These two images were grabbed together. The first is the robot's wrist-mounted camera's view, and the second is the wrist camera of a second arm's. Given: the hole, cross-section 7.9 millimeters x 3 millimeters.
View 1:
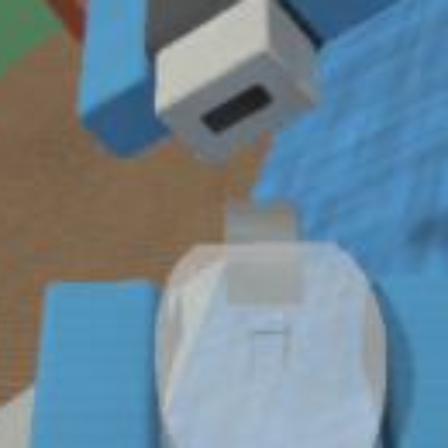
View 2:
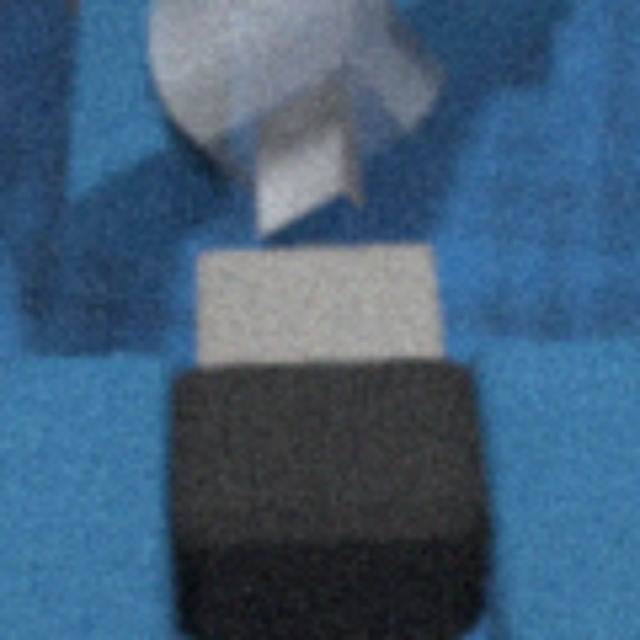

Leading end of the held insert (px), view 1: [261, 208]
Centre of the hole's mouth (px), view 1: [236, 109]
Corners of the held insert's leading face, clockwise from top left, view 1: [224, 200], [298, 198], [298, 217], [225, 218]
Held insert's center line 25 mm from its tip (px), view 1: [270, 399]
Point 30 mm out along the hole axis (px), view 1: [242, 316]
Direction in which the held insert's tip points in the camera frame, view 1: [0.02, -0.70, 0.71]
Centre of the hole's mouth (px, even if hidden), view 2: [314, 300]
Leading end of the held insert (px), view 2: [310, 224]
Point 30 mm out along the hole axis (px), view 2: [299, 19]
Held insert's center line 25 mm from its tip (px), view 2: [298, 8]
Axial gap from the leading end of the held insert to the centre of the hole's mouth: 11.9 mm
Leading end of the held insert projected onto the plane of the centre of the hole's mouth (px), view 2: [317, 345]
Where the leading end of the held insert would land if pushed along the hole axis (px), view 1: [258, 133]
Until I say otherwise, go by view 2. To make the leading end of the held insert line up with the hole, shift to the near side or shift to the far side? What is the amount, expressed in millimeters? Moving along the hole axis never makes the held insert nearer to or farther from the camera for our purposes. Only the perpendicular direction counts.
Near side, 4.2 mm
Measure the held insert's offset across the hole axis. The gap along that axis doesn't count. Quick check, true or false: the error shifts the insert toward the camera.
False
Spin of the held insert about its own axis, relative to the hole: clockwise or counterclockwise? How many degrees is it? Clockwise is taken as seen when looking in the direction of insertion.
Clockwise, 35 degrees
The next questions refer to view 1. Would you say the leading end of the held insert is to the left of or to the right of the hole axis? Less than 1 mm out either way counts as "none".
Right
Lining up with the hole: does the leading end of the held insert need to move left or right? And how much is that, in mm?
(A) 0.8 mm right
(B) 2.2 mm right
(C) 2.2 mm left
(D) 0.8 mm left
C
